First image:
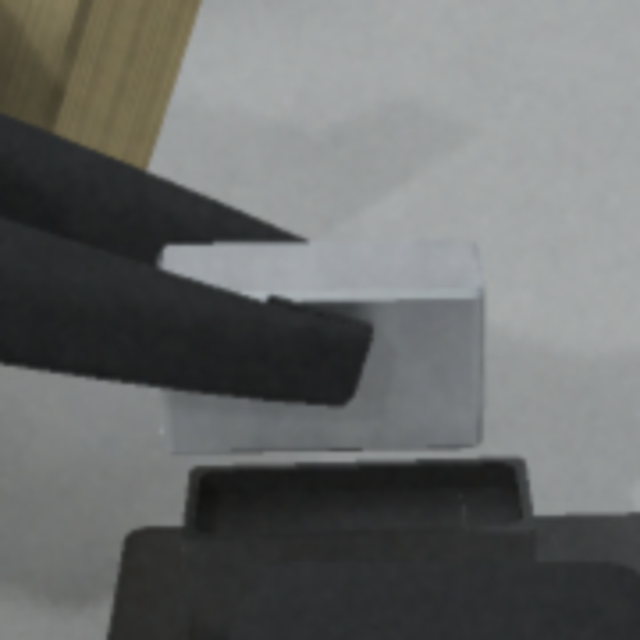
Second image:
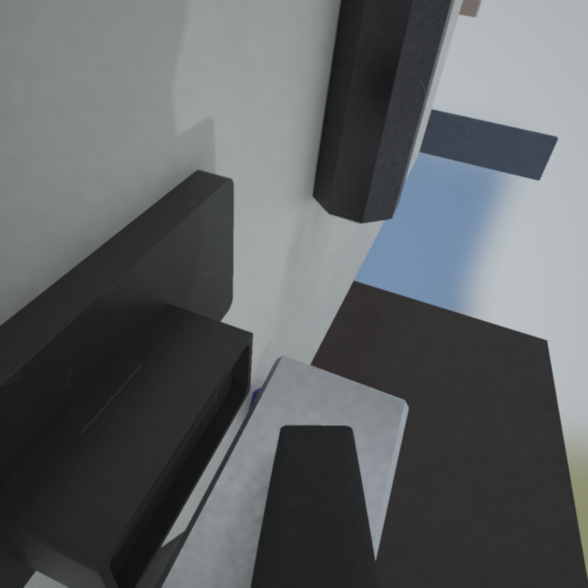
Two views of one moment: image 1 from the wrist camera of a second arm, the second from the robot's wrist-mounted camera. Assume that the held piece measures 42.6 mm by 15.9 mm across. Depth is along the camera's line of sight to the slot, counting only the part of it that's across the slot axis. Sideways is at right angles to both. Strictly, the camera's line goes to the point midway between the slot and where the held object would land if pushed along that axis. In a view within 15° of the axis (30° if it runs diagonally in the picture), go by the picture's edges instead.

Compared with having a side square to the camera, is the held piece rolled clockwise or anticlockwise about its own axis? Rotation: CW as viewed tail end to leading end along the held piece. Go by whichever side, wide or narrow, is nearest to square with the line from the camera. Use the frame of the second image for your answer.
Clockwise
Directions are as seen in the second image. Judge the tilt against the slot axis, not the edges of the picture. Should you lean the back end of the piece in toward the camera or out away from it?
toward
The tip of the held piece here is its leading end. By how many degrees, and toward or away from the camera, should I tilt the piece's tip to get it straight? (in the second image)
2.1 degrees, away from the camera.
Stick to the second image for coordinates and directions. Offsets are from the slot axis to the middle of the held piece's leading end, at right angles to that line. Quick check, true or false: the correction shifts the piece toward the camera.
False
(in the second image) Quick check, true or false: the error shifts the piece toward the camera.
True
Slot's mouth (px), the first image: [357, 497]
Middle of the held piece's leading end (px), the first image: [323, 424]
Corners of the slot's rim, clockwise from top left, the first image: [200, 471], [515, 462], [523, 525], [192, 534]
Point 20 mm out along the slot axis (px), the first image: [353, 364]
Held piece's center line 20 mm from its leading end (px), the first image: [319, 292]
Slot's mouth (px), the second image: [195, 455]
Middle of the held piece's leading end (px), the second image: [224, 477]
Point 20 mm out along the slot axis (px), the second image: [303, 500]
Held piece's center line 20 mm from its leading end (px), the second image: [347, 530]
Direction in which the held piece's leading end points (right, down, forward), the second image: [-0.93, -0.32, 0.18]
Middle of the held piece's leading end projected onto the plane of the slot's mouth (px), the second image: [179, 457]
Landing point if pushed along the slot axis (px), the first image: [325, 475]
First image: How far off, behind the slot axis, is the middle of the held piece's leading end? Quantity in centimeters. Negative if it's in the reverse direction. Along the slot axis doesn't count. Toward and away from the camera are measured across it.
+0.63
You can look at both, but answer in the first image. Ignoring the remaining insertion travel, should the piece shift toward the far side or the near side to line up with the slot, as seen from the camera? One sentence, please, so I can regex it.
It should shift toward the near side.
